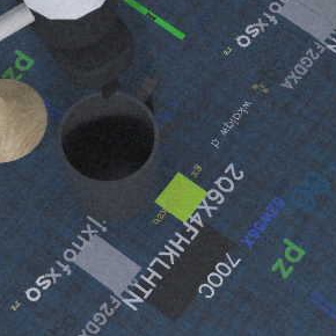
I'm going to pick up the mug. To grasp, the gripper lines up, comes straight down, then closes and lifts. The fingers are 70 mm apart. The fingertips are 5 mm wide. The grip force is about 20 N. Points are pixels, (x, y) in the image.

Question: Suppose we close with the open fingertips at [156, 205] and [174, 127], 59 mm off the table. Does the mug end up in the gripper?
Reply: No.
